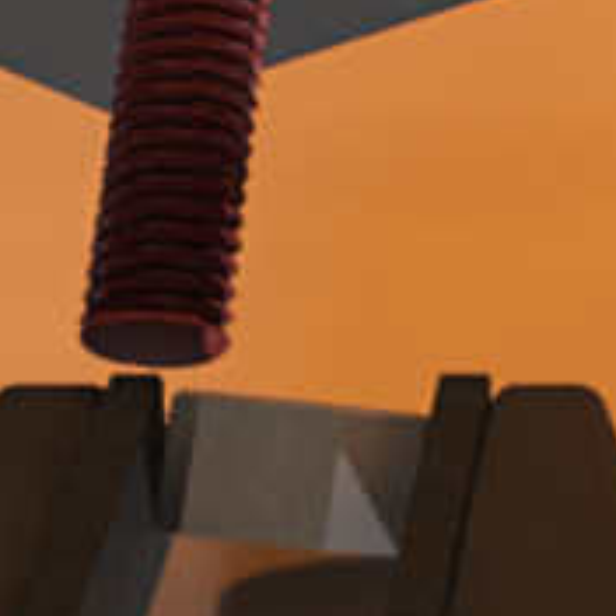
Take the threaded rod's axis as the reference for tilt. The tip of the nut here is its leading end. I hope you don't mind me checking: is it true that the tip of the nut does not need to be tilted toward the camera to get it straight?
Yes

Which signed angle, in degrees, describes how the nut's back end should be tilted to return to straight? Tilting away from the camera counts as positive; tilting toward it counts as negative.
-17°

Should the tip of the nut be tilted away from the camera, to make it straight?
Yes

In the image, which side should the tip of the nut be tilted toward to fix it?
Left

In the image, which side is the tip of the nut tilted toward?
Right

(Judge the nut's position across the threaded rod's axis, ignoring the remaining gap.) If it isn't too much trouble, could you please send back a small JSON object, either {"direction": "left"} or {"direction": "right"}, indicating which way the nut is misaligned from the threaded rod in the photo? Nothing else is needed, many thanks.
{"direction": "right"}

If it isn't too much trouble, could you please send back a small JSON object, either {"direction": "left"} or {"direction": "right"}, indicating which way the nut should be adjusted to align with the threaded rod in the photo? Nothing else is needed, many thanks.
{"direction": "left"}

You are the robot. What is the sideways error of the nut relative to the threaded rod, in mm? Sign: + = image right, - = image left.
+6.2 mm
